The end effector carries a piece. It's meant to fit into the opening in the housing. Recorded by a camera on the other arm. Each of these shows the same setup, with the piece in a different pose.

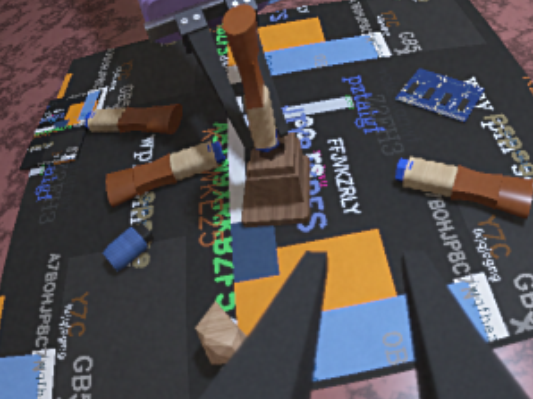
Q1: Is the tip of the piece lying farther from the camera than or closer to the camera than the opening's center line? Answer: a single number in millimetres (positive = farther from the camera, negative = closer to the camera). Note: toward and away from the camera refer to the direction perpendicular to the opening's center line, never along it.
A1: 2.7
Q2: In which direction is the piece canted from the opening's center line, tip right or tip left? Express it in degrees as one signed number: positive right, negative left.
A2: -1
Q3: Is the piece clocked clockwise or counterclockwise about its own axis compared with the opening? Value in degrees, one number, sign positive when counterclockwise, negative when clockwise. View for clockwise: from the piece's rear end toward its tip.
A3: 4
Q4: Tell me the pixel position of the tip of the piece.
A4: (266, 143)
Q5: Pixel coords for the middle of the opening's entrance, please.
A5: (272, 150)
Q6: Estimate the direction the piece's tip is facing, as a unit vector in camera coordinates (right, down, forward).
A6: [0.03, 0.64, 0.77]

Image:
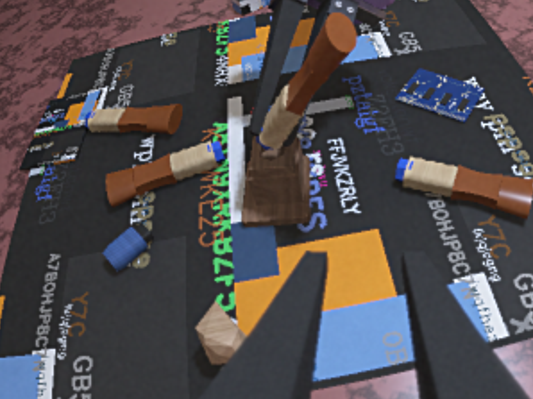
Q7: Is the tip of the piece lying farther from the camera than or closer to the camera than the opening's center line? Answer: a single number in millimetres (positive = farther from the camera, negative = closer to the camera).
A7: -5.9
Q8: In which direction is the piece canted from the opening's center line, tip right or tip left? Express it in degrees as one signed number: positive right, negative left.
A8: -31
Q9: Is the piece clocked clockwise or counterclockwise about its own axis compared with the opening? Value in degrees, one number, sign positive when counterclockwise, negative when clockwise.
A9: -2
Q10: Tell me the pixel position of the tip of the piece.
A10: (267, 140)
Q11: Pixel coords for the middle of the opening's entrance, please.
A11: (272, 150)
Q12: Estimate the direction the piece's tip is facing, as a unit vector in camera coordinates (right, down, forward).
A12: [-0.52, 0.51, 0.69]

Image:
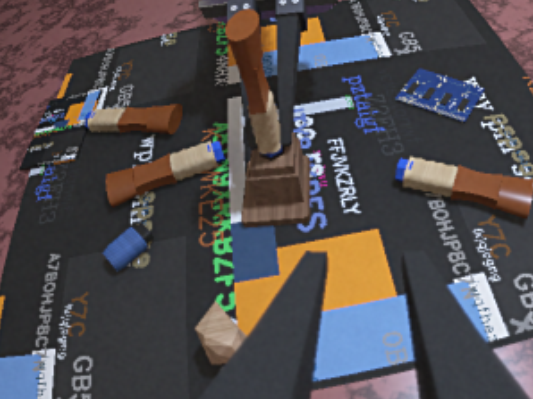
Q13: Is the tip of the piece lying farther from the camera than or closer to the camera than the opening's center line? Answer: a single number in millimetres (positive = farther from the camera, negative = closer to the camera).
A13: 0.0
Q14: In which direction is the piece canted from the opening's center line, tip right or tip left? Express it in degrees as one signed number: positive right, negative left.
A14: 0
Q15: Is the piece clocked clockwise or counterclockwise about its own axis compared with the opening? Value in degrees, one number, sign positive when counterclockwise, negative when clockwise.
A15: 0
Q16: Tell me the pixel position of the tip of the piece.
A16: (271, 148)
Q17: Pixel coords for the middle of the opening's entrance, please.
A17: (272, 150)
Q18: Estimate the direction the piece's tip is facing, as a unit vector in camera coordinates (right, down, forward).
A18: [0.04, 0.64, 0.77]

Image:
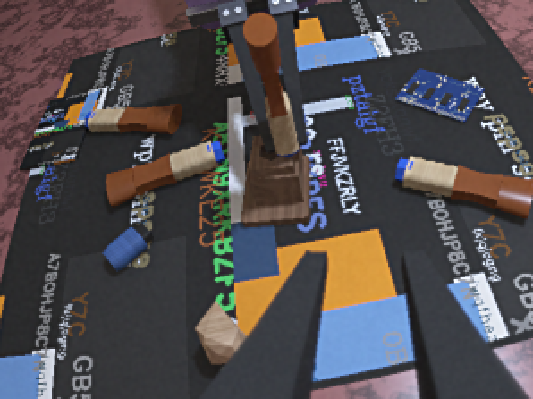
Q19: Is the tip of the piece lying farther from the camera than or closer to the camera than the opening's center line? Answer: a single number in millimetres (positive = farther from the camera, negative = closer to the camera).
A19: -2.7
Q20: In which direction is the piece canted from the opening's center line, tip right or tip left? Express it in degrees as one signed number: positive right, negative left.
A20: 1
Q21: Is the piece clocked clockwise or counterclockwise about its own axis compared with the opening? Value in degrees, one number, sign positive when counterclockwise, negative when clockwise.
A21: 11
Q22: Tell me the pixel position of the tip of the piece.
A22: (287, 149)
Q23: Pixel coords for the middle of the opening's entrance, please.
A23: (272, 150)
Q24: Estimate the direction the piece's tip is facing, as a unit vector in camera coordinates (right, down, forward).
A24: [0.05, 0.60, 0.80]

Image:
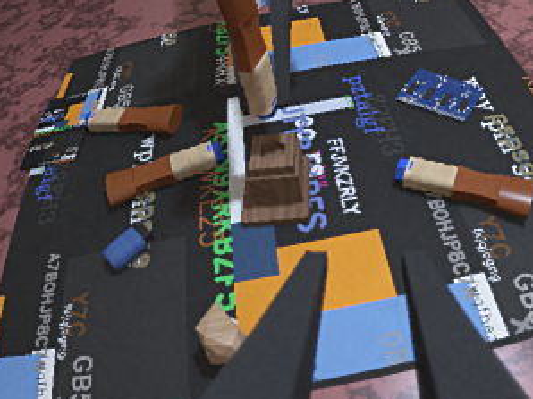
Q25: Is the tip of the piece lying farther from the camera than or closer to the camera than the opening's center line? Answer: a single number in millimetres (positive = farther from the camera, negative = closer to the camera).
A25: 8.8
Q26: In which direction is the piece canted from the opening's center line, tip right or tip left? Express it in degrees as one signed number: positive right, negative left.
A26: 1
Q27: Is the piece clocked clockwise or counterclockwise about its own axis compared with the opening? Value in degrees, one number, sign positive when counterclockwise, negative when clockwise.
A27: -17
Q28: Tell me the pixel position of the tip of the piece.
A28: (266, 111)
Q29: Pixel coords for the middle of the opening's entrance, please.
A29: (272, 150)
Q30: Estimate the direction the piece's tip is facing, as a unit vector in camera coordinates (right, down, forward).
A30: [0.07, 0.63, 0.77]

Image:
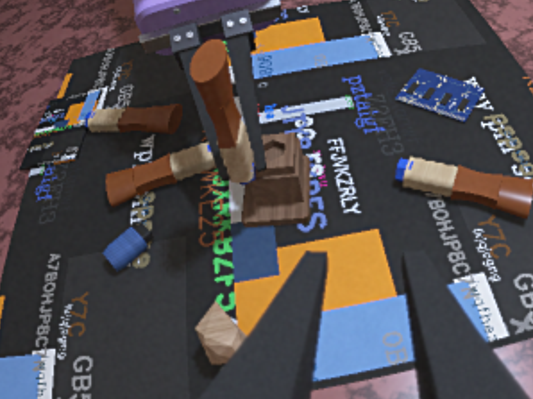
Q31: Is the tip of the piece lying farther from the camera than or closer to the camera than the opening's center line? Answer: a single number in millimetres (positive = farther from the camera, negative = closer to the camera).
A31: -14.3
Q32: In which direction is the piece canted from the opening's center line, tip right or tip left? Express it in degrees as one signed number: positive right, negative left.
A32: 0
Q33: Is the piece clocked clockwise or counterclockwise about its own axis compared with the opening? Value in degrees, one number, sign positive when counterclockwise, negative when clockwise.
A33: -2
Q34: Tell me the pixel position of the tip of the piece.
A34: (244, 175)
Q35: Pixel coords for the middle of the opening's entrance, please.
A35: (272, 150)
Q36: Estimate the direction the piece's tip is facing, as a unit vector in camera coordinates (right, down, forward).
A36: [0.01, 0.57, 0.82]

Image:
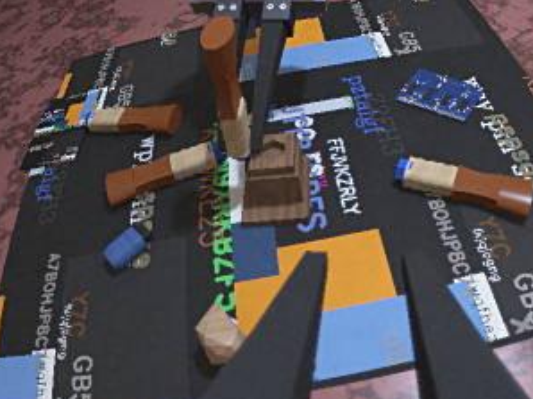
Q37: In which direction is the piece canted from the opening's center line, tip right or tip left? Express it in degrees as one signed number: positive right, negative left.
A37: -4
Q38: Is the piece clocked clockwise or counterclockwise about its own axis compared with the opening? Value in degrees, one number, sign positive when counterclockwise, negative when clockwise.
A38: -2
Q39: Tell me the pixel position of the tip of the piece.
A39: (241, 152)
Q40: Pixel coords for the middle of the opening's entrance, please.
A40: (272, 150)
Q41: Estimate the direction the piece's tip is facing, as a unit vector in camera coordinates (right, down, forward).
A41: [-0.04, 0.62, 0.78]

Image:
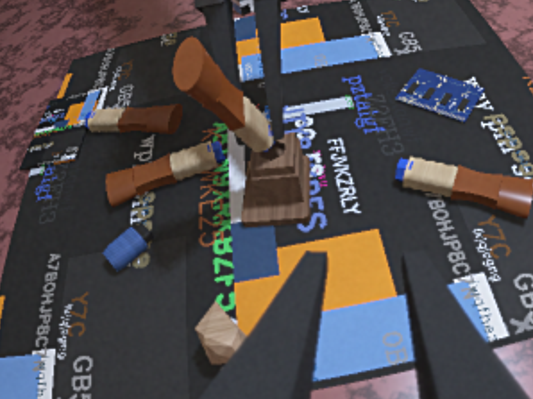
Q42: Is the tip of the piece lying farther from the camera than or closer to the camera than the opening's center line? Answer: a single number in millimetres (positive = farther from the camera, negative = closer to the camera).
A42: 1.7
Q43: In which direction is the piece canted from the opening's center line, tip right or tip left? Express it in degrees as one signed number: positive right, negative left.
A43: 17
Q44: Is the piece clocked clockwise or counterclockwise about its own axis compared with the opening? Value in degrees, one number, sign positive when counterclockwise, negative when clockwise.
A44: 4
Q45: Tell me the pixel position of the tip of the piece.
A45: (265, 140)
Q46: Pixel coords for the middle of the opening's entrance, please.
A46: (272, 150)
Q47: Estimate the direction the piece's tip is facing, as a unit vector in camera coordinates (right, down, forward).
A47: [0.25, 0.32, 0.92]
